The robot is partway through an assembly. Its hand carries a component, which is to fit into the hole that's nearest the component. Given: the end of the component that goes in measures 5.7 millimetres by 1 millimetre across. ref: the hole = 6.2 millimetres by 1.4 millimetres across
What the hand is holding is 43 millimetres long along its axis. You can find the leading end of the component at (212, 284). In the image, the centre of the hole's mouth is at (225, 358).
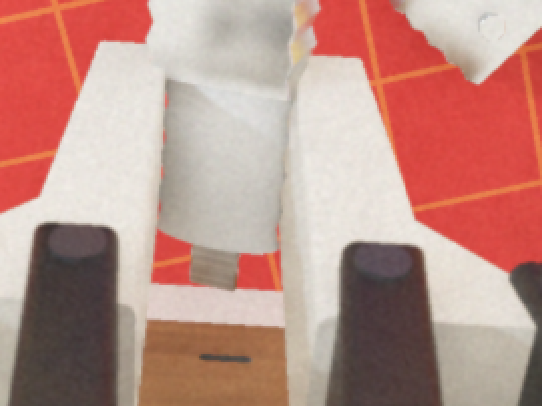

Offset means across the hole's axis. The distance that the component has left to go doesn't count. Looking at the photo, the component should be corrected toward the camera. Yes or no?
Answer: Yes
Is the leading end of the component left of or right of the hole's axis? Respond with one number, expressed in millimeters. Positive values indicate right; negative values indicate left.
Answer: -2.1
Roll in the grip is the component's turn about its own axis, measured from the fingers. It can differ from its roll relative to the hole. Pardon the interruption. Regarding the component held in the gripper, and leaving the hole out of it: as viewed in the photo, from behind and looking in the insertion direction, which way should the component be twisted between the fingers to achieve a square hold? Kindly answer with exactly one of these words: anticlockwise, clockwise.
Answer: anticlockwise
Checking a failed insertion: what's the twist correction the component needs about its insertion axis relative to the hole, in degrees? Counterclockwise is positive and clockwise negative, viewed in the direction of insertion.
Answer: 20°
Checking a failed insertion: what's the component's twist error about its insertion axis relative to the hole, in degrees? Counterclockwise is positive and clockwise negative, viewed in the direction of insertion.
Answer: -20°
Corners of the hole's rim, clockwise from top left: (199, 354), (251, 357), (252, 363), (199, 360)
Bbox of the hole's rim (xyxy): [199, 354, 252, 363]
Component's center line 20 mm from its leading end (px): (225, 122)
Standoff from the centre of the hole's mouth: 8.1 mm
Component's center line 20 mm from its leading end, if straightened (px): (225, 122)
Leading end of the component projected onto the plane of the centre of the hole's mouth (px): (208, 346)
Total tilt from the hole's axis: 0°
